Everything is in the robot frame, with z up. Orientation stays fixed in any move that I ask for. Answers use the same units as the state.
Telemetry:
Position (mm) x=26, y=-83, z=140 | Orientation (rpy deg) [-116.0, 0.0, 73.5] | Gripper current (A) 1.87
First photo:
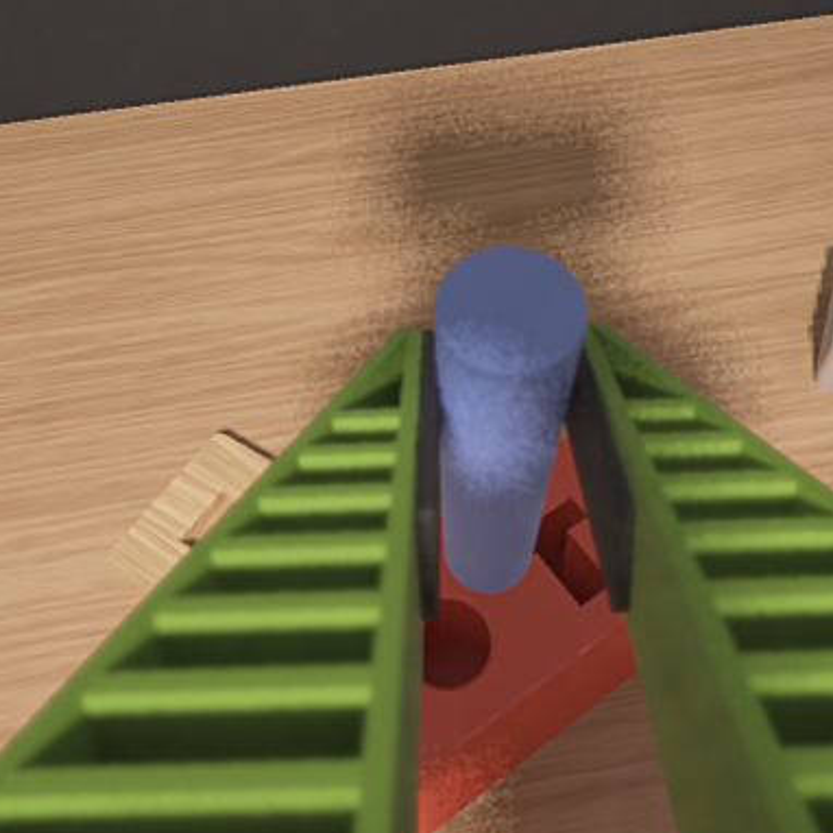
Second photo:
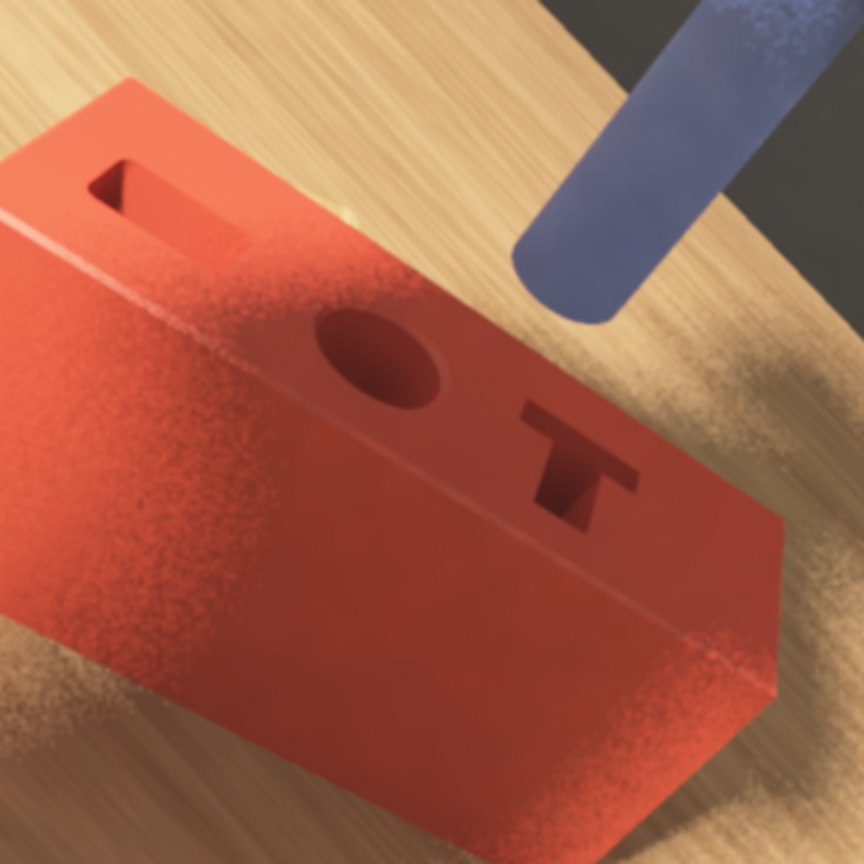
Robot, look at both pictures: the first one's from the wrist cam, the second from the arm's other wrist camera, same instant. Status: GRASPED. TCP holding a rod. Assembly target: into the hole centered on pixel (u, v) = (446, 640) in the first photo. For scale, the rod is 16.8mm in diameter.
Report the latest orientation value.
[-116.0, 0.0, 73.5]
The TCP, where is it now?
x=26, y=-83, z=140
